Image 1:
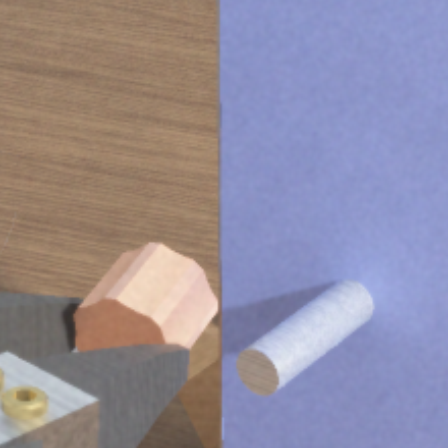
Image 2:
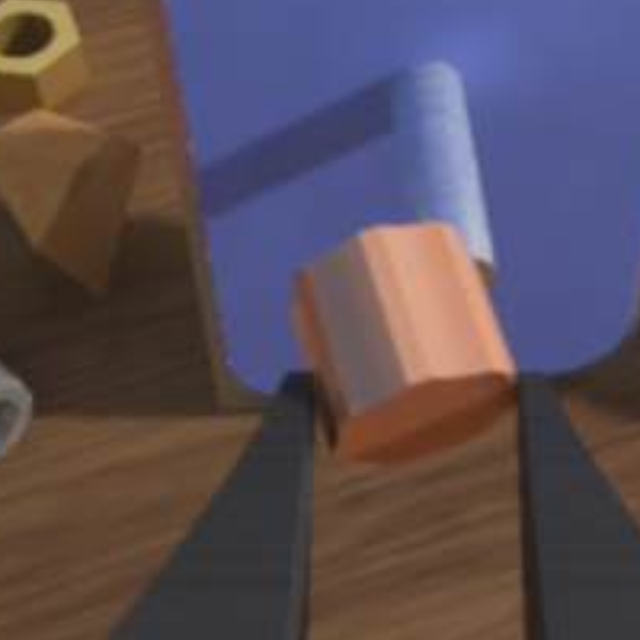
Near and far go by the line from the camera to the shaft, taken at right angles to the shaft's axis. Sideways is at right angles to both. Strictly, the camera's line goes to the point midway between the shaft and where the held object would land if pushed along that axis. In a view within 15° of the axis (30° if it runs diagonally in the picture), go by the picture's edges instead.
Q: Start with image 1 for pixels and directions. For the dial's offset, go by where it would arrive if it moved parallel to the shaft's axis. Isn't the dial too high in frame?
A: Yes
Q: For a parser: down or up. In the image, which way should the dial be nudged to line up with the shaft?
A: down
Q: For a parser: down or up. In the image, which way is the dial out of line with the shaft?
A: up
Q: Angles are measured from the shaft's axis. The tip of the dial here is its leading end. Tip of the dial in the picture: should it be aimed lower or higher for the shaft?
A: lower
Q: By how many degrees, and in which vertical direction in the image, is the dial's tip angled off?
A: 14° up
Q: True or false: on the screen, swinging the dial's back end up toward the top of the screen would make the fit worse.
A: False
